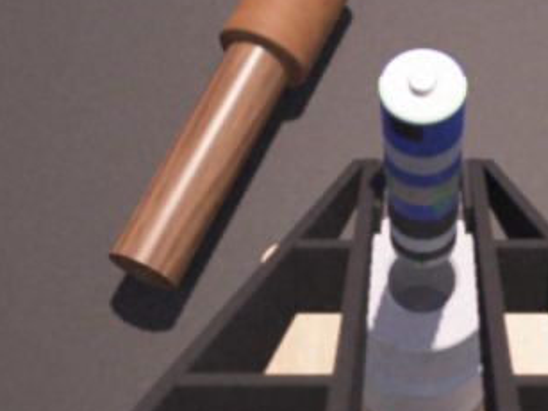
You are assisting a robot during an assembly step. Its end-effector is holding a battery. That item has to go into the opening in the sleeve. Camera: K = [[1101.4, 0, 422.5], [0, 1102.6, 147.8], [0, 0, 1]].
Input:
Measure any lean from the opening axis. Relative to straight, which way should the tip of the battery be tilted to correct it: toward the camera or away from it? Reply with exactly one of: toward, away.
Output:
away
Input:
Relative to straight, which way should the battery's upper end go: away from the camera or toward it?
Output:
Its upper end should go toward the camera.
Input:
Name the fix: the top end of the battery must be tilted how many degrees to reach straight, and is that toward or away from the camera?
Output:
3 degrees toward the camera
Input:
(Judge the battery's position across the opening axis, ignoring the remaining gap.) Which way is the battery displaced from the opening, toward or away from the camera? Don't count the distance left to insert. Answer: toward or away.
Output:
away
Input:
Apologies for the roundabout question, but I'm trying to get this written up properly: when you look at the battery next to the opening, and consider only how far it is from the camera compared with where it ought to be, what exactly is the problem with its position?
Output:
It's too far from the camera
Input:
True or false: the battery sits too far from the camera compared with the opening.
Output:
True
